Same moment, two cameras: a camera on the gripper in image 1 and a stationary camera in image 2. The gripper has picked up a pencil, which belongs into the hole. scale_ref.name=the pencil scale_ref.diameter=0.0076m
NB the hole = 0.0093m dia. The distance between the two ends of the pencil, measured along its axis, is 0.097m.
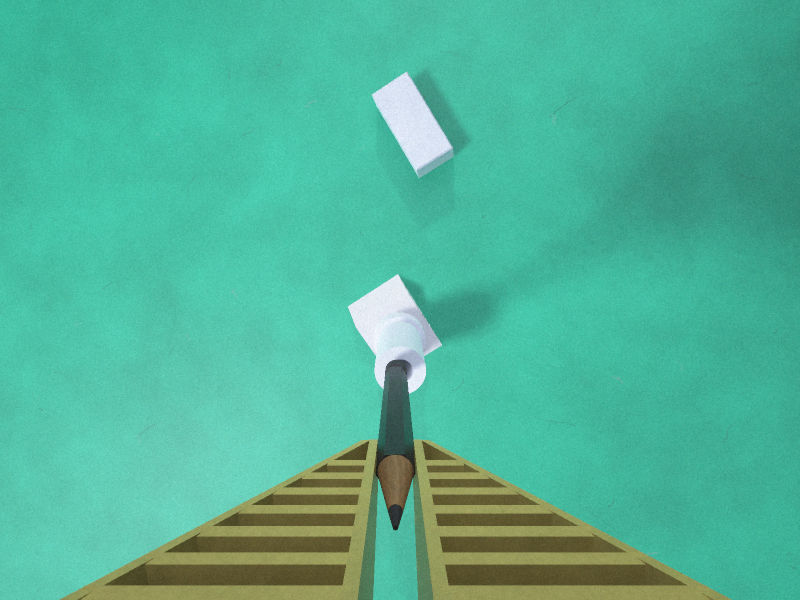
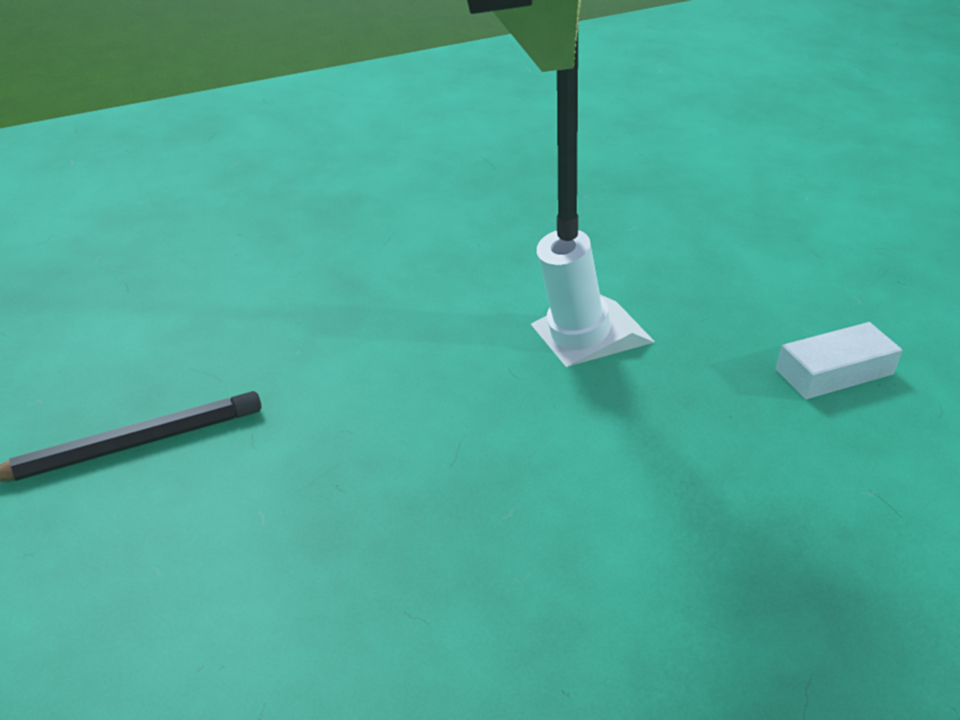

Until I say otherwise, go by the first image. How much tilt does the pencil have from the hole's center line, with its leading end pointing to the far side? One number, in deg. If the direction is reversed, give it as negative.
9
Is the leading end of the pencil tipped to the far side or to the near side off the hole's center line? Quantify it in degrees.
far side, 9°
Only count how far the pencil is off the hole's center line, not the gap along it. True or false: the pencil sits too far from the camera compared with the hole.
False
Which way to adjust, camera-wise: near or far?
Far.
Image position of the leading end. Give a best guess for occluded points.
(395, 369)
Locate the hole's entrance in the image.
(400, 371)
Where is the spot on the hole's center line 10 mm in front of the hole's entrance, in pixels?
(400, 382)
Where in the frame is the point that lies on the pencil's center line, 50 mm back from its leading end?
(395, 415)
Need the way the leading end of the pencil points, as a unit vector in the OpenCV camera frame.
[0.00, -0.08, 1.00]
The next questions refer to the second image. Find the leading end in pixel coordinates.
(567, 236)
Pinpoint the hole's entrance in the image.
(563, 246)
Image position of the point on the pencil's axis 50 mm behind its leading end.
(567, 115)
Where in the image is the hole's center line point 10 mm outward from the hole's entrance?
(558, 224)
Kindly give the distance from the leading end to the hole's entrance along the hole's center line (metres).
0.003 m
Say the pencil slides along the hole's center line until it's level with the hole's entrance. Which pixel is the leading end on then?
(568, 242)
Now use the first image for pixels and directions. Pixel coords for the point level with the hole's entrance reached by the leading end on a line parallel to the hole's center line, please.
(395, 366)
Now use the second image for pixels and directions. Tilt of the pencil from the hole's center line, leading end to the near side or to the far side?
far side
